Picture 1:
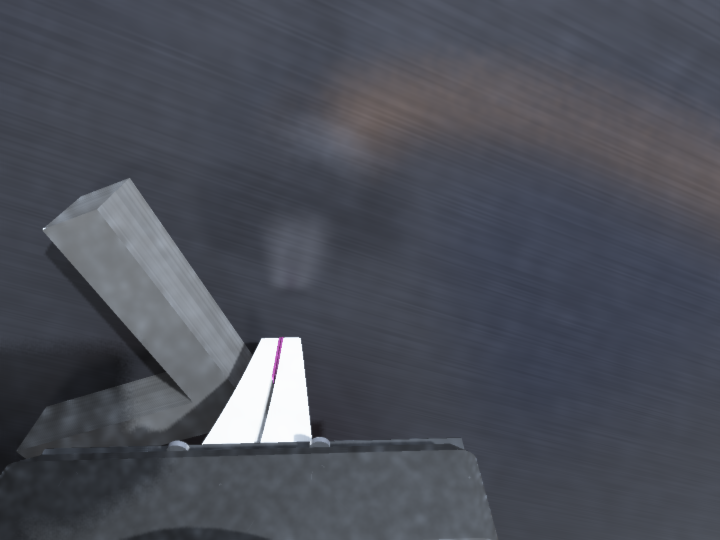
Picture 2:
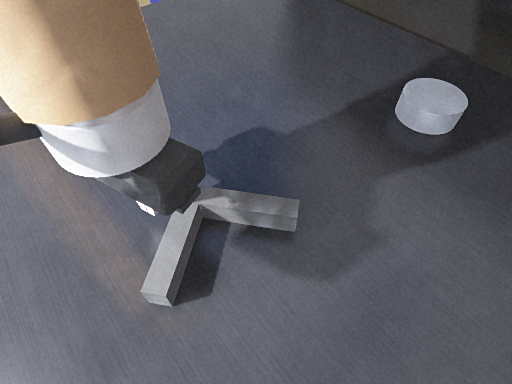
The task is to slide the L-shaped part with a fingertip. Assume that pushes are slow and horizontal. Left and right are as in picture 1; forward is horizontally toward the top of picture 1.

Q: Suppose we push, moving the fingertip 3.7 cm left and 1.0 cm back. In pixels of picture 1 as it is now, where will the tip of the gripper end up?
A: (186, 363)

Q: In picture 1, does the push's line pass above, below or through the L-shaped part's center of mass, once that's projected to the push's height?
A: Through it

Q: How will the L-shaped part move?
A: It slides along with almost no turn.

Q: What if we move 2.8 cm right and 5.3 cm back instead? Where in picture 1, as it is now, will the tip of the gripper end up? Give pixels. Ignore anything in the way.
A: (358, 429)

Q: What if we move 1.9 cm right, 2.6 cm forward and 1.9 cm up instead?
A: (331, 318)

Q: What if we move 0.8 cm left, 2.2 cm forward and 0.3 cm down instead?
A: (252, 287)

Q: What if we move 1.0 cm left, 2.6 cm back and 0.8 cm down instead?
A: (266, 374)

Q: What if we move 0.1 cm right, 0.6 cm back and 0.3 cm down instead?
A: (285, 347)
